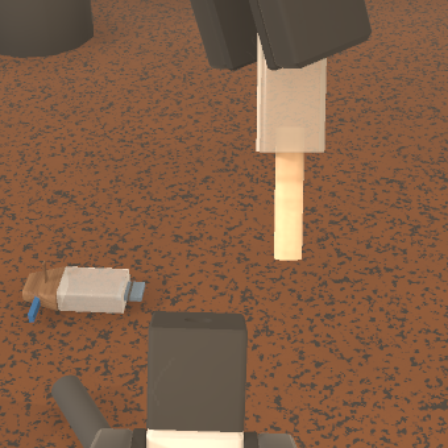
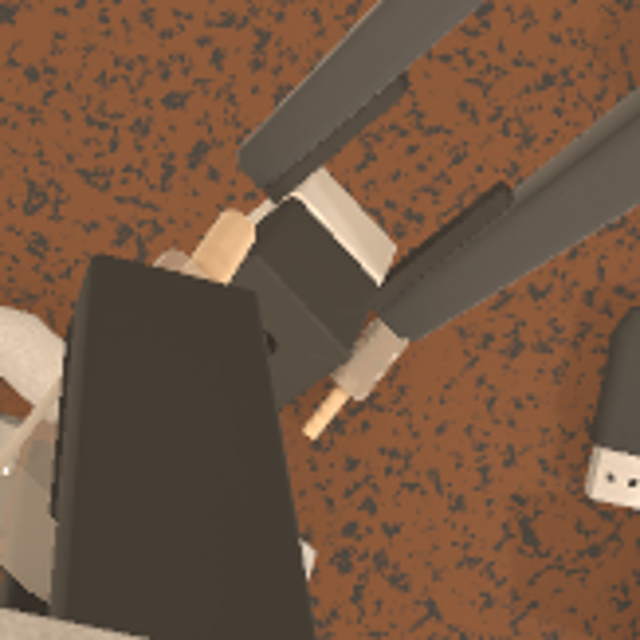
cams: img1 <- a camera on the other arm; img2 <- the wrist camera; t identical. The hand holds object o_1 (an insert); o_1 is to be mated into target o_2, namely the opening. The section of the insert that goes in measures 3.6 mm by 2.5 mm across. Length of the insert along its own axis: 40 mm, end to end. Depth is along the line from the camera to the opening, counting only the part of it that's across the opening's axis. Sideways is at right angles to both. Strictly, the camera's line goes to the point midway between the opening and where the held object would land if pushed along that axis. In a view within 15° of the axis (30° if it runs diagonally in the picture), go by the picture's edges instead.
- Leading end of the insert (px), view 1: (287, 258)
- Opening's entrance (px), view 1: (198, 320)
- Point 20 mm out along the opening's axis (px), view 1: (202, 181)
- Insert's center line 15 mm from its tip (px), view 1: (290, 140)
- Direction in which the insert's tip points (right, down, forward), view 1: [0.00, 0.99, 0.15]
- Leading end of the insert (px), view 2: (238, 226)
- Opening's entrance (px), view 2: (258, 339)
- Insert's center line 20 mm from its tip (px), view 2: (155, 351)
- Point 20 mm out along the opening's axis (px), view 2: (188, 459)
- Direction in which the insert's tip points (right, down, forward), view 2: [0.37, -0.32, 0.87]
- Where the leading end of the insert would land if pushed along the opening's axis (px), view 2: (274, 176)
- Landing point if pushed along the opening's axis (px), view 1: (284, 343)
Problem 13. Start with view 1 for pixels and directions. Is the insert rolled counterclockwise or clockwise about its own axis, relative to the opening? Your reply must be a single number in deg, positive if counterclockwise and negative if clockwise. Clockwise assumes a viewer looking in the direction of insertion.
2
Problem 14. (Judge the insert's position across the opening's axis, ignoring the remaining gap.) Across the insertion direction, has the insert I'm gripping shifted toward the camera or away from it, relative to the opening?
It has shifted toward the camera.
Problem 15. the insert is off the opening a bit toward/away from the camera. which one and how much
toward, 13.2 mm
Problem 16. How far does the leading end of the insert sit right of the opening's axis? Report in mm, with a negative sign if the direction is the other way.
11.9
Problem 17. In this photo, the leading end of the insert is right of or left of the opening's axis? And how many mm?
11.9 mm right
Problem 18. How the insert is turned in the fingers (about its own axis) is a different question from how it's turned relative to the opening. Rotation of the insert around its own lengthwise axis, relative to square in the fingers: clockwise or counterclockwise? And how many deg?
24 degrees clockwise
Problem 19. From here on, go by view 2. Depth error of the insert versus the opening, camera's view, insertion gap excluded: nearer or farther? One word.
nearer
